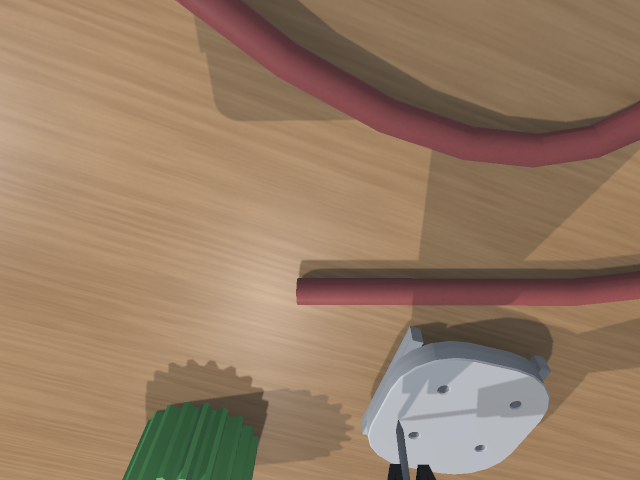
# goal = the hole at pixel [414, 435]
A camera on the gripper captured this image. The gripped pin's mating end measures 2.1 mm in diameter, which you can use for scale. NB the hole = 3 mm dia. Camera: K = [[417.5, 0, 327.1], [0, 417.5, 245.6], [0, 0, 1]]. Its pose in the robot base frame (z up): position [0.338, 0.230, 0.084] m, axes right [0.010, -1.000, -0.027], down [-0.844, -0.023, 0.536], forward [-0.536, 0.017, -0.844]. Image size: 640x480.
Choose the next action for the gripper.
Shift the gripped pin 4 mm to the right and 8 mm away from the viewer. Then push it straight in.

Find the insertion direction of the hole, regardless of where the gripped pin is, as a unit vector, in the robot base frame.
[0.00, 0.00, -1.00]

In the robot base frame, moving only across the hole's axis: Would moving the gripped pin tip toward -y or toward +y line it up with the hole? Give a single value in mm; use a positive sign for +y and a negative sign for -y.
-5

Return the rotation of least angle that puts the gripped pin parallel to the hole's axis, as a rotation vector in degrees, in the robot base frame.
[0, 0, 0]
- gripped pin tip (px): (398, 420)
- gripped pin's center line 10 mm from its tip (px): (402, 454)
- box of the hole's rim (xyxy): [409, 432, 419, 438]
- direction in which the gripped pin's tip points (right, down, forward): [0.03, -0.54, 0.84]
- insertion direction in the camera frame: [0.03, -0.54, 0.84]
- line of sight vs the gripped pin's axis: 55°

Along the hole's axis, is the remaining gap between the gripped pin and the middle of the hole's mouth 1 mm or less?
yes
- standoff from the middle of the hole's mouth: 0 mm
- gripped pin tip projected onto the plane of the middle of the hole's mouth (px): (398, 419)
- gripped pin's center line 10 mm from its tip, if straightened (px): (402, 454)
